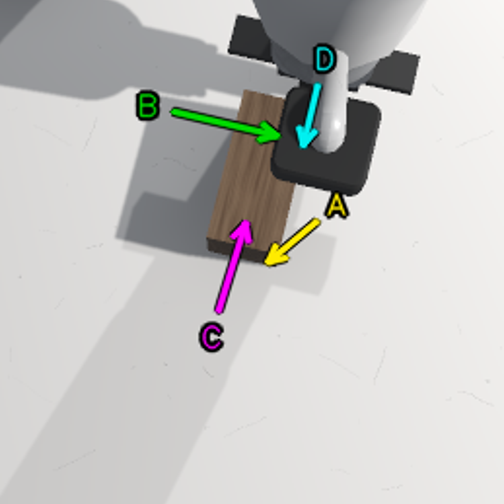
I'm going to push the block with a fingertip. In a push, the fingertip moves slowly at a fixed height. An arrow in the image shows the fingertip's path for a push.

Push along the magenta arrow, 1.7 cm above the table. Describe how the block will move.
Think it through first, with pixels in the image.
The push goes from [218, 310] to [245, 223].
In the image, it goes mostly up.
The center of mass is at [260, 179].
The push's line passes through the center of mass.
Pushing up, through the center of mass, slides it with almost no turn.
Answer: It slides along with almost no turn.
